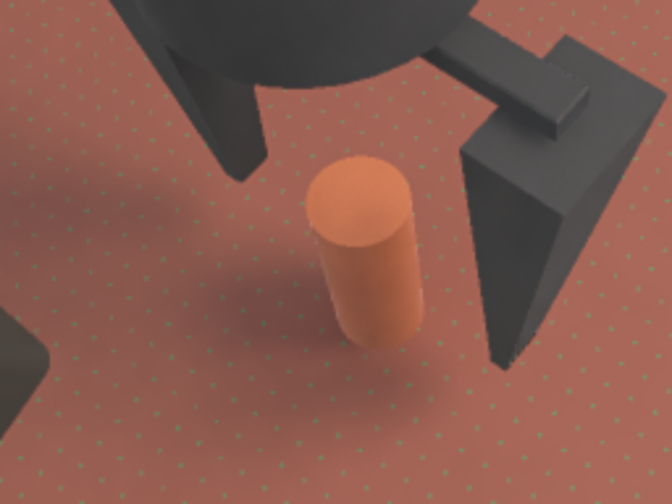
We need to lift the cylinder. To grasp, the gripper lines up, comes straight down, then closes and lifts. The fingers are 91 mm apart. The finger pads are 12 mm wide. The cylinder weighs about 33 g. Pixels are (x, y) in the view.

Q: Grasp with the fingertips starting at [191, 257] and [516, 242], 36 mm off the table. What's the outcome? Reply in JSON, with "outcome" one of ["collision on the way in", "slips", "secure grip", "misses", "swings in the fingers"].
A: {"outcome": "secure grip"}
